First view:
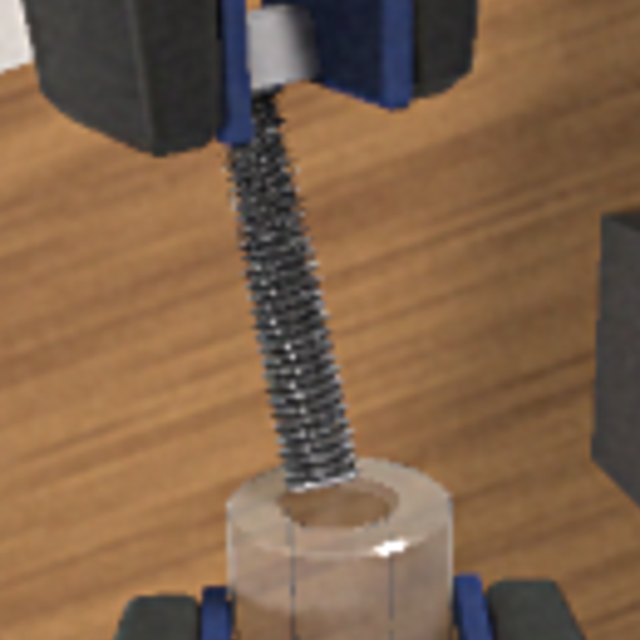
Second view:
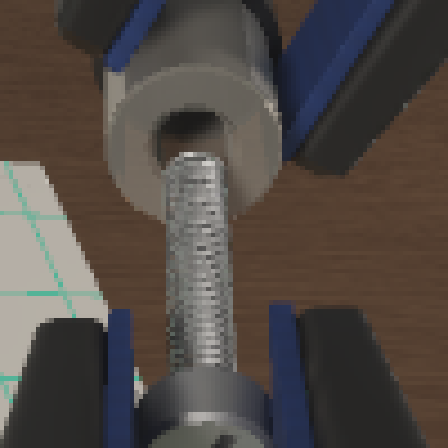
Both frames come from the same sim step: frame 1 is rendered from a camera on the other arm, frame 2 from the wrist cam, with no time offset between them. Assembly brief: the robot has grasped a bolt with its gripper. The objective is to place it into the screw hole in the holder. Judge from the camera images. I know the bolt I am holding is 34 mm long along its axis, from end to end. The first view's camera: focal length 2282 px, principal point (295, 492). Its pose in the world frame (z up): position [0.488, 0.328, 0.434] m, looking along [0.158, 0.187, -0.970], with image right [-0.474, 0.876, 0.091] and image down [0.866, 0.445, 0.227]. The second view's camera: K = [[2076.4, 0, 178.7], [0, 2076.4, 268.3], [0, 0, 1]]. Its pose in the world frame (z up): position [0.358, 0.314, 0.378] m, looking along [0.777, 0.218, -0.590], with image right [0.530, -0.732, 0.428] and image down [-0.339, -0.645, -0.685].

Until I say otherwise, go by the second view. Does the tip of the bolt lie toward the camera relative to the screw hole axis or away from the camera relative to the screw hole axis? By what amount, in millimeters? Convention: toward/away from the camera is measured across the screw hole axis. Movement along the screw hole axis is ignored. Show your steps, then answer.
The second view: leading end at (195, 172), screw hole at (194, 149)
The first view: leading end at (322, 481), screw hole at (338, 502)
Let g be the gap along the axis, d the offset away from the second view's camera, and s the offset to the right in the second view
s ≈ -0.1 mm
In the second view it looks 2.2 mm out along the axis: 0.42 g + 0.91 d = 2.2
In the first view it looks 1.6 mm out along the axis: 0.9 g + 0.35 d - 0.25 s = 1.6
Solving: g = 1.0 mm, d = 2.0 mm
So: away, 2.0 mm

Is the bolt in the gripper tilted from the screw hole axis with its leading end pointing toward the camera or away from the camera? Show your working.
If it were straight, the bolt would be seen about 26° from end-on
It's seen about 44° from end-on
Its rear end leans 44 - 26 = 18° away from the camera, so its leading end points toward the camera
So: toward
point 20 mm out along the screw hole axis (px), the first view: (329, 244)
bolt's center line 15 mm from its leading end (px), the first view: (282, 282)
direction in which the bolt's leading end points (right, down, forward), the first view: [0.20, 0.97, 0.16]
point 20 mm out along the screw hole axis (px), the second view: (201, 248)
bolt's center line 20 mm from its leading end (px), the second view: (201, 331)
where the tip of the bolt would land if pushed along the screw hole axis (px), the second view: (194, 168)
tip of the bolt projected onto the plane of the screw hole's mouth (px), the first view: (323, 493)
